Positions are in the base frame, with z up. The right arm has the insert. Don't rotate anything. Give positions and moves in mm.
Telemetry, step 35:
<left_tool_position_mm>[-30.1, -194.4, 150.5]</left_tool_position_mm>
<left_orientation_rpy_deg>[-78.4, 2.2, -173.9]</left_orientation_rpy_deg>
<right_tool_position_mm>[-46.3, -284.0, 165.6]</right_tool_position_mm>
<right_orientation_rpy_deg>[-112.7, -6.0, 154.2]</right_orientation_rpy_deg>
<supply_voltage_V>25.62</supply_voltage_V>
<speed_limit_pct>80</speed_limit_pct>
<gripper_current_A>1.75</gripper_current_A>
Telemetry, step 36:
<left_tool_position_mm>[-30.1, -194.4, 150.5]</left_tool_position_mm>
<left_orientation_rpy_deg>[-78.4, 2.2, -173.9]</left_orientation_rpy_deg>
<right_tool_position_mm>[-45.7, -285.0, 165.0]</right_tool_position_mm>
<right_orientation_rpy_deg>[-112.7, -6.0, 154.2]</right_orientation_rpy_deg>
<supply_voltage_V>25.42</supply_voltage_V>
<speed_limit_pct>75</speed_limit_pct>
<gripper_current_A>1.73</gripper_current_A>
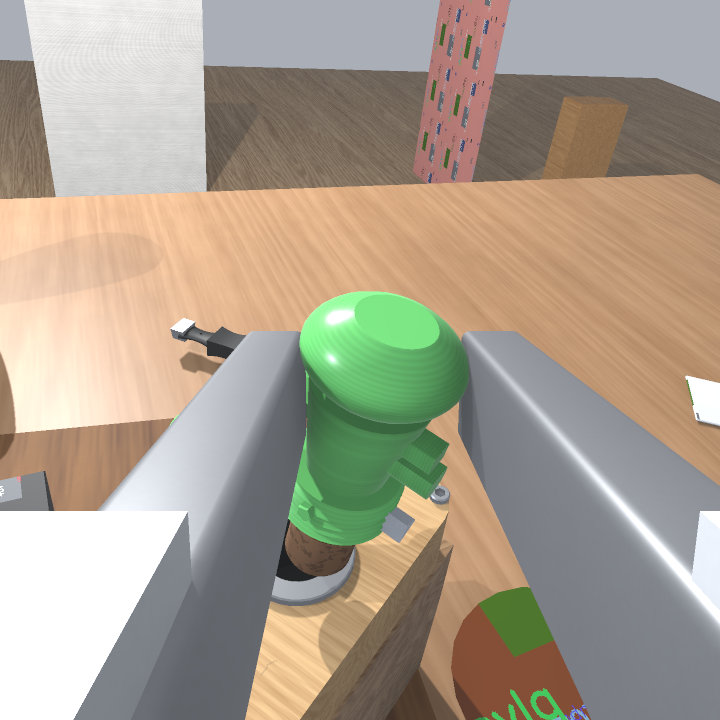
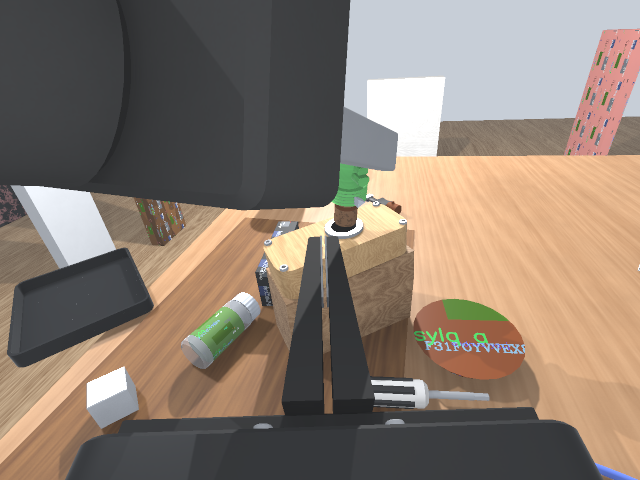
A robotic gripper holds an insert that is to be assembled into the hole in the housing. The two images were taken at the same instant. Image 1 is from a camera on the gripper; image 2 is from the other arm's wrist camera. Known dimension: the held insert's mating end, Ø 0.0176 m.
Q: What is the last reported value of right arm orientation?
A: [-112.7, -6.0, 154.2]
